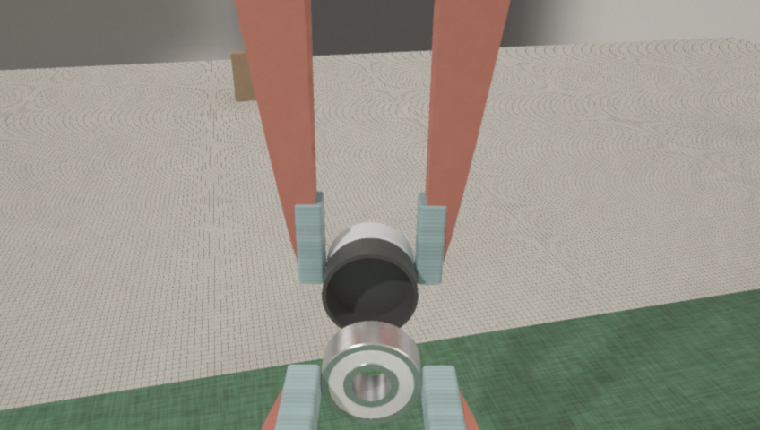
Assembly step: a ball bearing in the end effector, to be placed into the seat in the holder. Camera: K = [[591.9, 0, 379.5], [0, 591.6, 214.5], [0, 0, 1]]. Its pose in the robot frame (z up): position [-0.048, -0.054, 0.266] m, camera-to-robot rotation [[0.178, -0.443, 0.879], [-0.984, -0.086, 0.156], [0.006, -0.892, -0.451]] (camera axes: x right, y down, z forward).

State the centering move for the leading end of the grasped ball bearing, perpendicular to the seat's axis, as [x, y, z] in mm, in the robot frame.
[0.1, 0.6, 4.8]
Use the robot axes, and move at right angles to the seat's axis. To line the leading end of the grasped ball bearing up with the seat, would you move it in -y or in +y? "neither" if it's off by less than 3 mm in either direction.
neither
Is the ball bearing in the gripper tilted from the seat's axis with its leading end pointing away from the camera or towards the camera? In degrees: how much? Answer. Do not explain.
0.0°
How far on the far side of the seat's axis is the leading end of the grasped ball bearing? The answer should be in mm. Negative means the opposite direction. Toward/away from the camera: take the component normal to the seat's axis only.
5
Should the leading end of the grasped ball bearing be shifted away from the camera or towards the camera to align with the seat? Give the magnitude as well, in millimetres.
5 mm towards
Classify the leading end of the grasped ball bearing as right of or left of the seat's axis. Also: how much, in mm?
1 mm right
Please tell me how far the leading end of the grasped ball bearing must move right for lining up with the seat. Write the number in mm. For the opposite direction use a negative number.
-1
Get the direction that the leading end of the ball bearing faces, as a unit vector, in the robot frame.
[0.98, 0.18, -0.04]
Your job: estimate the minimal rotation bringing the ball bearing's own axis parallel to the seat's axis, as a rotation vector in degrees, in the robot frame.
[0, 0, 0]
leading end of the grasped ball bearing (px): (371, 361)
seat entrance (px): (370, 296)
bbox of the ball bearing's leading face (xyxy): [323, 321, 419, 398]
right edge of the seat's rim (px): (414, 297)
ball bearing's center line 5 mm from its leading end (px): (371, 373)
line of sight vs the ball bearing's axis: 38.2°
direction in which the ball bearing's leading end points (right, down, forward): [-0.01, -0.41, 0.91]
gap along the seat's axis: 25 mm
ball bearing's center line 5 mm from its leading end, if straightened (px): (371, 373)
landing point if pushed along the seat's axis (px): (371, 310)
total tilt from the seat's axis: 0.0°
